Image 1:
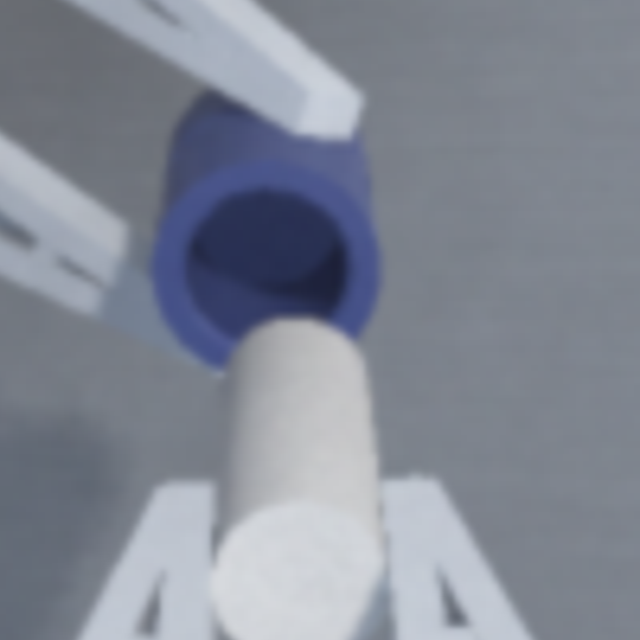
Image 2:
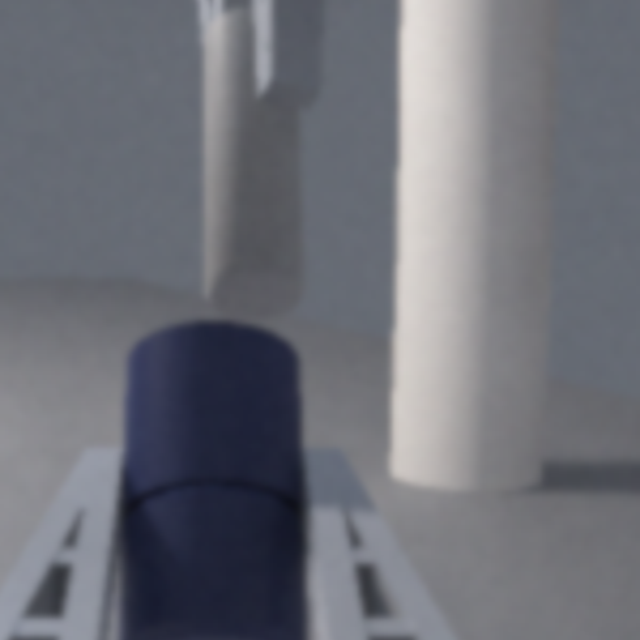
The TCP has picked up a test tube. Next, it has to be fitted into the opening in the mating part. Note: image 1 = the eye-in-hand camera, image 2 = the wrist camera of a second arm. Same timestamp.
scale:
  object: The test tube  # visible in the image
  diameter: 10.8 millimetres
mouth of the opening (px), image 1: (266, 272)
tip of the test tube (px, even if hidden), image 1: (294, 384)
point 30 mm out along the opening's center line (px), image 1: (265, 407)
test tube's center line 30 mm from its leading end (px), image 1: (299, 546)
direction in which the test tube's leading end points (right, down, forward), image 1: [0.03, -0.29, 0.96]
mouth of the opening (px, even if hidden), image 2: (213, 366)
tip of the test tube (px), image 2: (255, 296)
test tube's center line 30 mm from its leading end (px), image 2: (251, 78)
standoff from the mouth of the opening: 11 mm
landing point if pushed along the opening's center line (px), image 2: (256, 384)
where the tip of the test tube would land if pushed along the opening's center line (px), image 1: (293, 337)

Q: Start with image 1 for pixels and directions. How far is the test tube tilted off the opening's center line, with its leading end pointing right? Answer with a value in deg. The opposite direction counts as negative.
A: 0

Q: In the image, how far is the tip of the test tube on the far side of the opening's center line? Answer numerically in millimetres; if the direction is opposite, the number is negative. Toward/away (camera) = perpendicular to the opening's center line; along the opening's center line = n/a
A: +5

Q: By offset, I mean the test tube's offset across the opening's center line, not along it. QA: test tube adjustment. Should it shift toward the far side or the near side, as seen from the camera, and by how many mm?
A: Near side, 5 mm
